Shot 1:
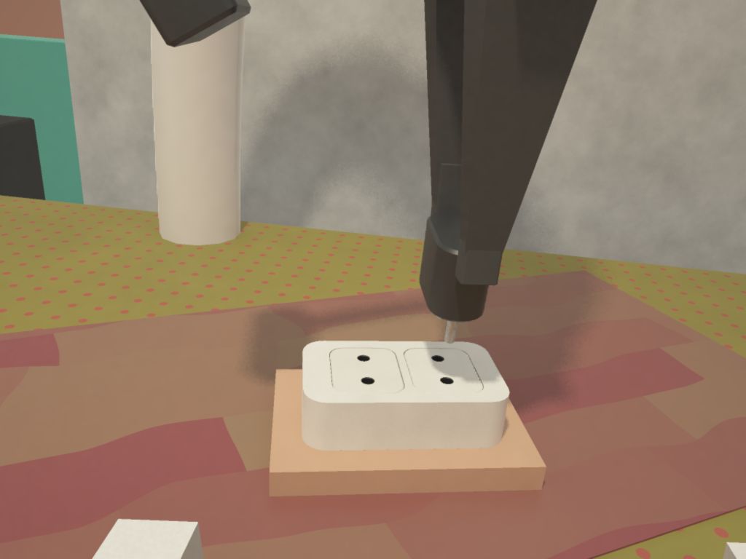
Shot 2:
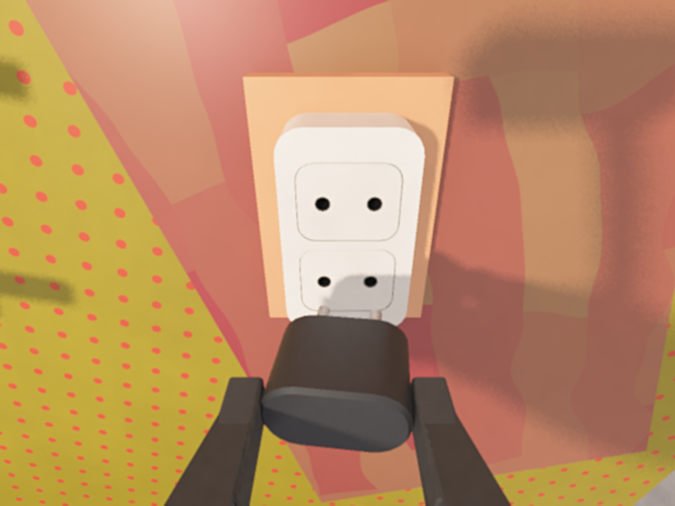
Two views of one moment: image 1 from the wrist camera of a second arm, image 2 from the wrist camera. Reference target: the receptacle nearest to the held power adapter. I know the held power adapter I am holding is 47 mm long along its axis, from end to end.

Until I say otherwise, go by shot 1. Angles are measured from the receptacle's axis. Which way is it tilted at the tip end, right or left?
left
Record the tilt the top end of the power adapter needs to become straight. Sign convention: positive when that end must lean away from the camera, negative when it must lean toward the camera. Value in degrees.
6°
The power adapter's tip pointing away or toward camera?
away
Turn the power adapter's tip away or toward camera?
toward
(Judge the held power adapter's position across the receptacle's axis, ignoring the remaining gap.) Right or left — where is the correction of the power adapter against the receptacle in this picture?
Right
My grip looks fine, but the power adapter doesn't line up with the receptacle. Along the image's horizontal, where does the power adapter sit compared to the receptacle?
To the left of it.
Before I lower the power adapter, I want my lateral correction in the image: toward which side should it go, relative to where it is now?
The right.
